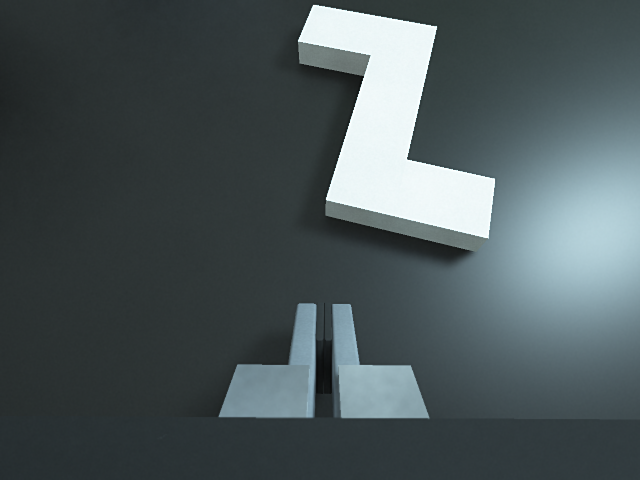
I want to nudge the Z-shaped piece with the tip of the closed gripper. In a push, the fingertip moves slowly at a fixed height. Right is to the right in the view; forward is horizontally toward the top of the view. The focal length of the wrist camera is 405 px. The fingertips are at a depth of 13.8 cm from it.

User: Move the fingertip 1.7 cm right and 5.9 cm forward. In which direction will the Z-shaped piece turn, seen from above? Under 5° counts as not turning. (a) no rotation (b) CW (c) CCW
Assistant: a

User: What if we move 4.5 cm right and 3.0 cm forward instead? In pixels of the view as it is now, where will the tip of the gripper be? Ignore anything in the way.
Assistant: (444, 243)

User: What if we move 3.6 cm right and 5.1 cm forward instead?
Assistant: (416, 196)
